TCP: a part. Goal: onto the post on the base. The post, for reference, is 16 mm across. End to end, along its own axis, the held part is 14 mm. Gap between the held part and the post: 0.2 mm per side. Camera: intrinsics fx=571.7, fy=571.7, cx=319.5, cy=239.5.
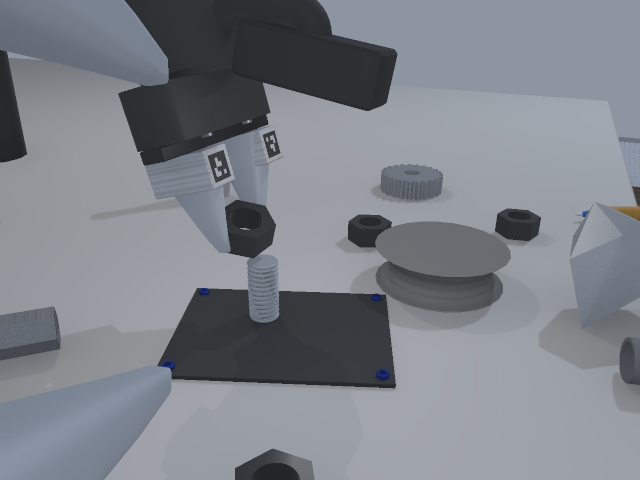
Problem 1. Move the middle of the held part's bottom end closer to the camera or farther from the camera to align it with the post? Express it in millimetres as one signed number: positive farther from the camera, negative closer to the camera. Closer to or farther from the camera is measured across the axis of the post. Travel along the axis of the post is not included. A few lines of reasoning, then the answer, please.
Lower end at (243, 238), post at (262, 260)
Gap along the axis ≈ 8.6 mm
Pushed straight on, it lands at (244, 254)
Its miss has a component of 7.3 px farther from the camera
Scale that way ≈ 0.85 px/mm
Offset = 7.3 / 0.85 = 8.6 mm
Final answer: -8.6
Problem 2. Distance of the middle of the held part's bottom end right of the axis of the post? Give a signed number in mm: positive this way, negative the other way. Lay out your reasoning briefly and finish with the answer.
Lower end at (243, 238), post at (262, 260)
Gap along the axis ≈ 8.6 mm
Pushed straight on, it lands at (244, 254)
Its miss has a component of 18.3 px left
Scale that way ≈ 1.99 px/mm
Offset = 18.3 / 1.99 = 9.2 mm
Final answer: -9.2
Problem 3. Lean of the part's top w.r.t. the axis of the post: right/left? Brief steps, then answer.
Lower end at (243, 238)
10 mm back along its center line: (245, 223)
If it were straight, that would be at (242, 220)
The difference has a component of 3.1 px right
At about 2.03 px/mm, that's 3.1 / 2.03 = 1.5 mm
Its top leans asin(1.5 / 10) = 9° that way, so its lower end points left
Final answer: Right
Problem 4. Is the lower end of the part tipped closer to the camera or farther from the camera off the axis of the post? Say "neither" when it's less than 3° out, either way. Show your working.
Lower end at (243, 238)
10 mm back along its center line: (245, 223)
If it were straight, that would be at (242, 220)
The difference has a component of 2.5 px closer to the camera
At about 0.76 px/mm, that's 2.5 / 0.76 = 3.3 mm
Its top leans asin(3.3 / 10) = 19° that way, so its lower end points farther from the camera
Final answer: Farther
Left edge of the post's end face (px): (248, 261)
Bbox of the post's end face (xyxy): [248, 254, 277, 267]
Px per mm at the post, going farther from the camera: 0.9
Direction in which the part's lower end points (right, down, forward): [-0.20, 0.73, 0.66]
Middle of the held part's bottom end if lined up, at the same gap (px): (262, 244)
